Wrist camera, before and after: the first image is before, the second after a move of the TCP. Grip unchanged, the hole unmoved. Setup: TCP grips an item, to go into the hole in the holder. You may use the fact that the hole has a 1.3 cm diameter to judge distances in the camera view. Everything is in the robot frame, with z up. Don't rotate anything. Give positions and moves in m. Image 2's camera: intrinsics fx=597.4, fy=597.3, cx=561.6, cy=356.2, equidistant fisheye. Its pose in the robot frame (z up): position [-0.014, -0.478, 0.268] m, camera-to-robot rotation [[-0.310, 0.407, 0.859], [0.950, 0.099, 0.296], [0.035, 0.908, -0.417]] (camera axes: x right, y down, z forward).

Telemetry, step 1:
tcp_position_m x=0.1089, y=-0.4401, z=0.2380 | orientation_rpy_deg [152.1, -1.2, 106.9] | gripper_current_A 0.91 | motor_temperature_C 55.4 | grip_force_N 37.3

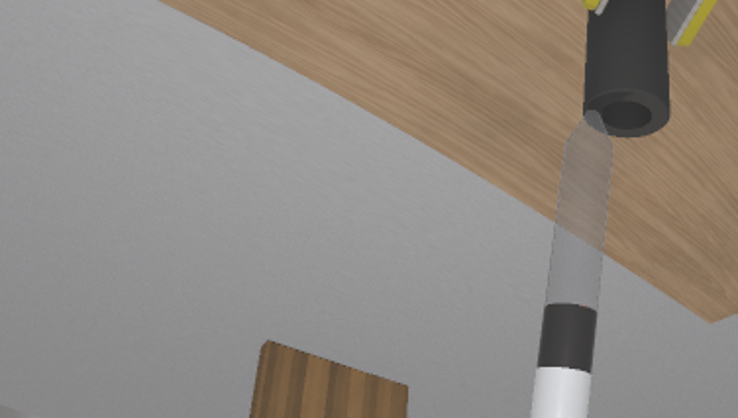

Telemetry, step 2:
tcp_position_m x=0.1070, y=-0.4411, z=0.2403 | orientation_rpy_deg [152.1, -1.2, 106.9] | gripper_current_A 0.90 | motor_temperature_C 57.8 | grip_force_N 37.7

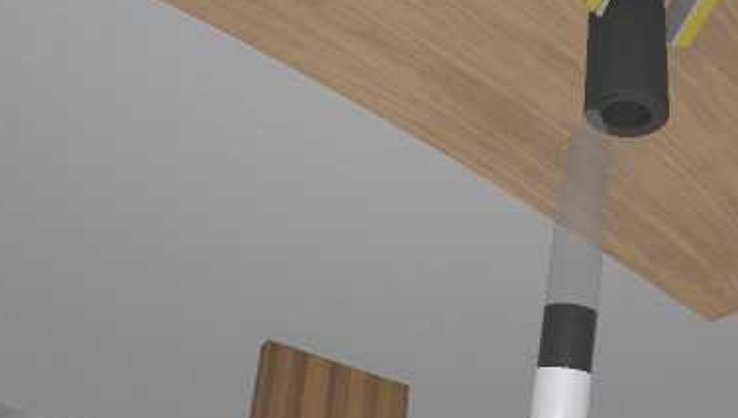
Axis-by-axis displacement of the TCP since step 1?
x=-0.0019, y=-0.0010, z=0.0023
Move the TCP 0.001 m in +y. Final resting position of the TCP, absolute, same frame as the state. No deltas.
x=0.1070, y=-0.4401, z=0.2403
